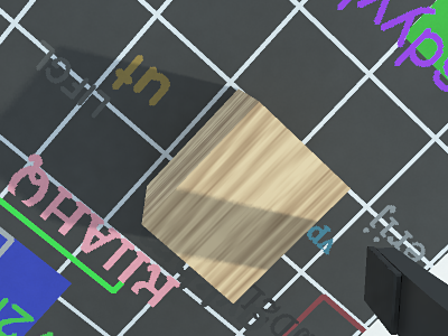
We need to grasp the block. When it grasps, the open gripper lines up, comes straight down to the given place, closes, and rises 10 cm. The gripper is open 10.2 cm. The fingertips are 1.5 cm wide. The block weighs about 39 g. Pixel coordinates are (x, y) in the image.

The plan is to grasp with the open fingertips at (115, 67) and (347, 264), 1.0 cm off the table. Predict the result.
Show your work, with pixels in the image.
Way in: clear.
The fingers overlap it by 3.0 cm from their tips.
Width at the pads: 3.4 cm
Once gripped, the pads press on it head-on.
Weight: about 39 g
Center of mass: (236, 187), 0.3 cm horizontally from the middle of where it's gripped
The pads can hold that.
Answer: It's held firmly, and lifts cleanly.
